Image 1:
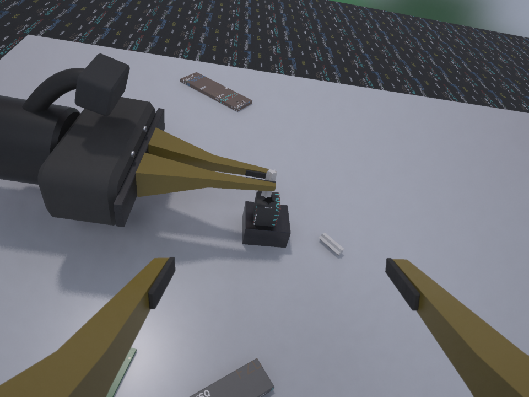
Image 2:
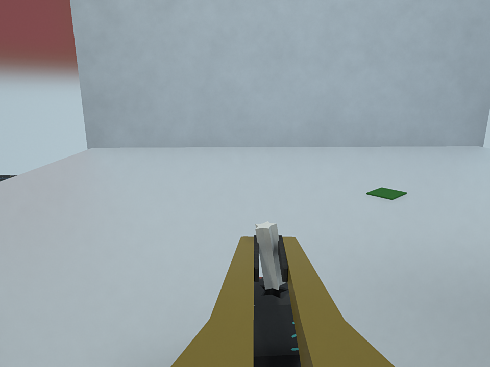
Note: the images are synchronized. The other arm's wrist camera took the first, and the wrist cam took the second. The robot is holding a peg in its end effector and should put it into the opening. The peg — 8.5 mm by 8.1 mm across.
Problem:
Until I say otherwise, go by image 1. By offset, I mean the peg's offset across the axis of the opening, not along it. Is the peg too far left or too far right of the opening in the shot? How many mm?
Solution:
Left, 3 mm
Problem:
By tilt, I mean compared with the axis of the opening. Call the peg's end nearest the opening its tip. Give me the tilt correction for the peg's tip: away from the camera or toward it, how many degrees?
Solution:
Away from the camera, 9°
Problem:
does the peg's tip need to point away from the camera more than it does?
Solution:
yes
